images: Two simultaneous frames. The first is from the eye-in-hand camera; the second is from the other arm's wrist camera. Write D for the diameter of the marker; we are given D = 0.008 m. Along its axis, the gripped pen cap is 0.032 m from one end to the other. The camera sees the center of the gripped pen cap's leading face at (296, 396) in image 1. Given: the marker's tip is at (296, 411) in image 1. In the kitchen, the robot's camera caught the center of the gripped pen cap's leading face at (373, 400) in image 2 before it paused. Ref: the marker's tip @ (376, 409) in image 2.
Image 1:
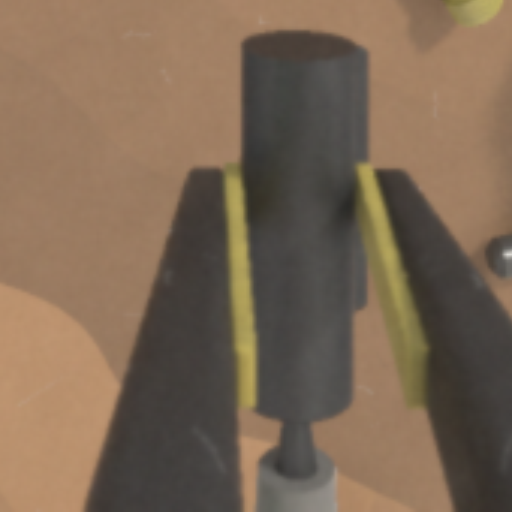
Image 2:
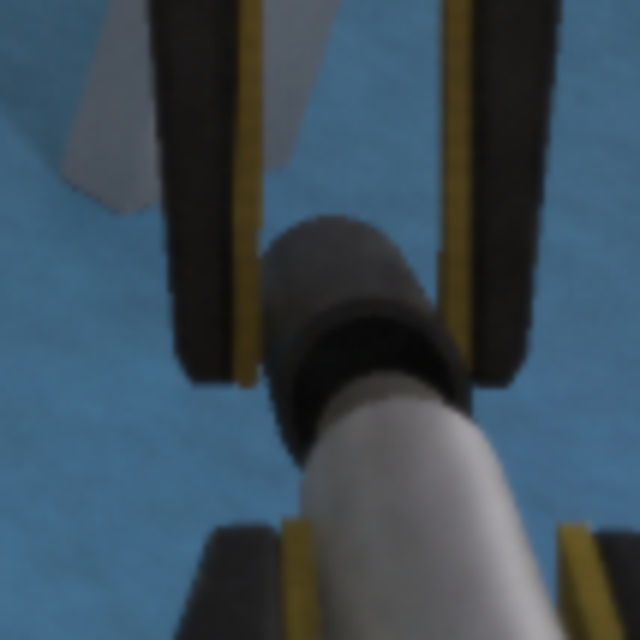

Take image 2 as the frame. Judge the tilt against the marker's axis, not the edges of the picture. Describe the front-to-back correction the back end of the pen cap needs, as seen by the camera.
Leaning toward the camera
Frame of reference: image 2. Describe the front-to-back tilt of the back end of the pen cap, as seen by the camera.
Leaning away from the camera
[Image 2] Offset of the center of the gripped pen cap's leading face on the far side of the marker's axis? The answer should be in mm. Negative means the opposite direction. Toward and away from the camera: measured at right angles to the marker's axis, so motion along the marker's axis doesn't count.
0
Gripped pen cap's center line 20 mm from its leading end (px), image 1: (297, 179)
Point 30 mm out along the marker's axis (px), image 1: (298, 101)
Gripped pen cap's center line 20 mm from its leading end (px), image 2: (346, 336)
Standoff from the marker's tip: 2 mm
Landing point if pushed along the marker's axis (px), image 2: (376, 409)
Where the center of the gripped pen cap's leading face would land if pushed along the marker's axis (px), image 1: (296, 411)
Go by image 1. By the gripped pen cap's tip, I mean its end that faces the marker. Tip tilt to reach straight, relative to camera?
6.8° away from the camera.
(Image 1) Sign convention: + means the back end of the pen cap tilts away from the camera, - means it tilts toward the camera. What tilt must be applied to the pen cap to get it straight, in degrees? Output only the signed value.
-6.8
